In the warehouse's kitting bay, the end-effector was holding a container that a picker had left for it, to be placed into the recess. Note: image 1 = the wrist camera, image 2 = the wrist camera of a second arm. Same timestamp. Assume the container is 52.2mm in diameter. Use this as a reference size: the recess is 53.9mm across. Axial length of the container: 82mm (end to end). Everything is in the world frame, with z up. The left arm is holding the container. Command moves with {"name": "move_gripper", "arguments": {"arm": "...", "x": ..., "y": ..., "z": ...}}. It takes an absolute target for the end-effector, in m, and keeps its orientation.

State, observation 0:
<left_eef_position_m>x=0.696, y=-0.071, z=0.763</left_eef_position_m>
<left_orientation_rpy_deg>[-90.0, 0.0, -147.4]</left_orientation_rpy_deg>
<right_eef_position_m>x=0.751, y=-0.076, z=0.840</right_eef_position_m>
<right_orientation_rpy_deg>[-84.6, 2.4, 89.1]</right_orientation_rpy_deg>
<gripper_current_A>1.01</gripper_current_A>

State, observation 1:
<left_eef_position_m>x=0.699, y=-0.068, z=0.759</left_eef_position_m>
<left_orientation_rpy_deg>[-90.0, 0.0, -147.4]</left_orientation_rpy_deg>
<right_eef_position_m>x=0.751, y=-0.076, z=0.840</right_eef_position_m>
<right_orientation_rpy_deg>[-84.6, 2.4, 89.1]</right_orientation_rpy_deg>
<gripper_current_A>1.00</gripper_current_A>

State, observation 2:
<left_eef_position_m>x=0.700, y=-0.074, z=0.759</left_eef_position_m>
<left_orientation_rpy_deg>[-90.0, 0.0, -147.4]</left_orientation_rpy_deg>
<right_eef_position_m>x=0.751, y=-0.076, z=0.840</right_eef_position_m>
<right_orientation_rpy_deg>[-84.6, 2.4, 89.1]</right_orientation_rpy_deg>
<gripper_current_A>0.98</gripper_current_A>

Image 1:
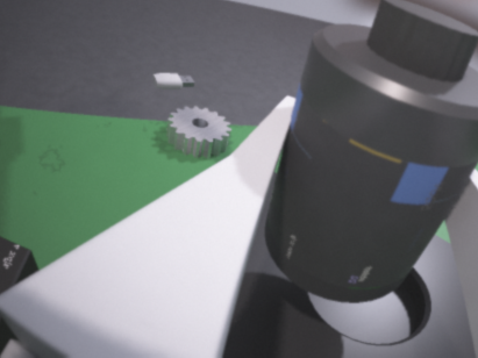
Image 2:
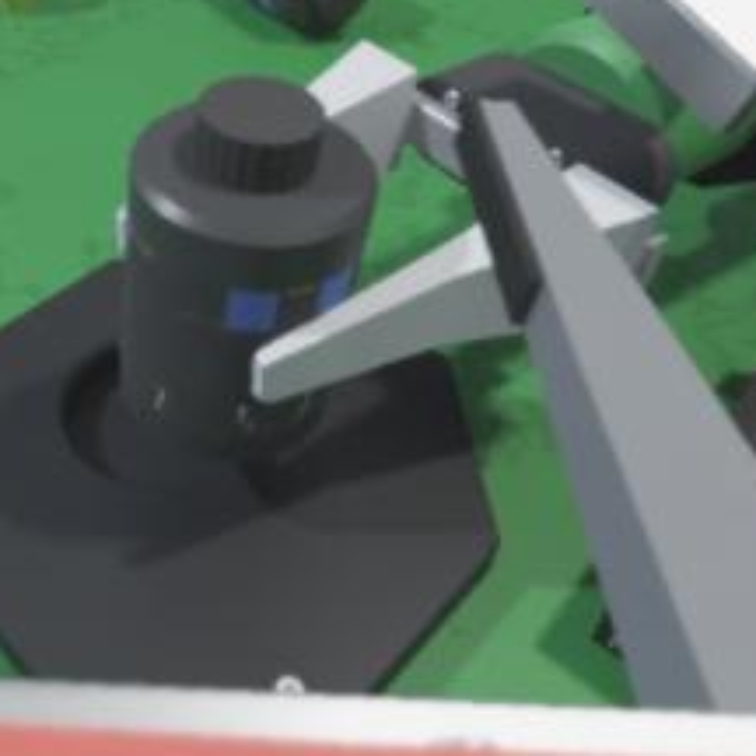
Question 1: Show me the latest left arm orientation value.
[-90.0, 0.0, -147.4]
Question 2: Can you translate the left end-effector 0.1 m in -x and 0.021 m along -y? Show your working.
Now at x=0.700, y=-0.074, z=0.759
Move by x=-0.100, y=-0.021, z=0.000
x: 0.700 - 0.100 = 0.600
y: -0.074 - 0.021 = -0.095
z: 0.759 + 0.000 = 0.759
Final answer: {"name": "move_gripper", "arguments": {"arm": "left", "x": 0.600, "y": -0.095, "z": 0.759}}
